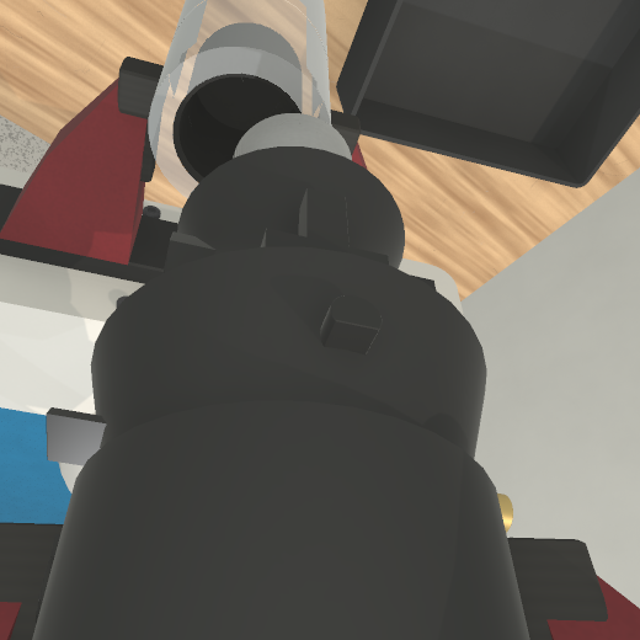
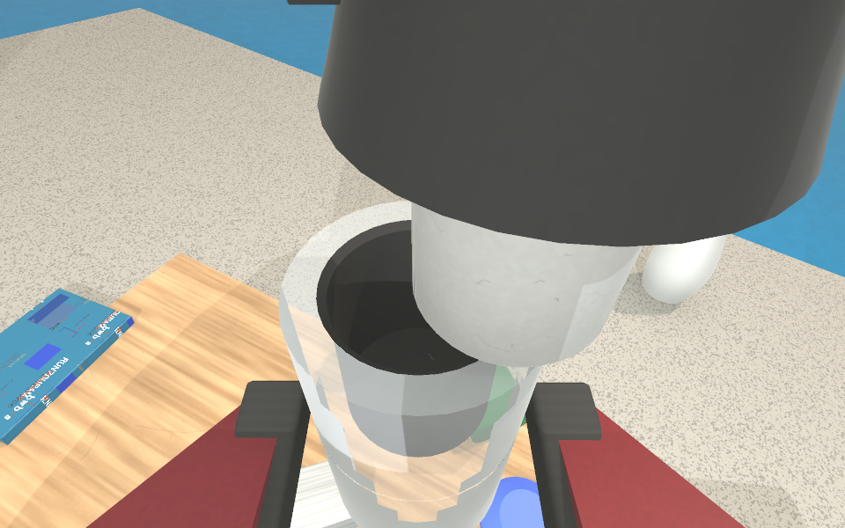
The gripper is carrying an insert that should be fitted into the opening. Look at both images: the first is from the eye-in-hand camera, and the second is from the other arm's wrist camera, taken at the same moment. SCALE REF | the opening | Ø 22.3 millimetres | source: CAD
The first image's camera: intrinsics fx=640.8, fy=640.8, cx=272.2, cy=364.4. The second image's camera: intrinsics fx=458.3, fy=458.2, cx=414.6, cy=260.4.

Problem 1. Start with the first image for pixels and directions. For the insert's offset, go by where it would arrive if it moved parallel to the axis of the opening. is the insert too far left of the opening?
no
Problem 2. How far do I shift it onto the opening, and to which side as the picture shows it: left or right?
9.8 mm to the left
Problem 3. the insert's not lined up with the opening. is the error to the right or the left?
to the right
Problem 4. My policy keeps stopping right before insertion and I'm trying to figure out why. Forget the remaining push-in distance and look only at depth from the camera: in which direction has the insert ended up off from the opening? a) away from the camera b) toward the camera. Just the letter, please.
a
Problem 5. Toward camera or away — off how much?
3.5 mm away from the camera.
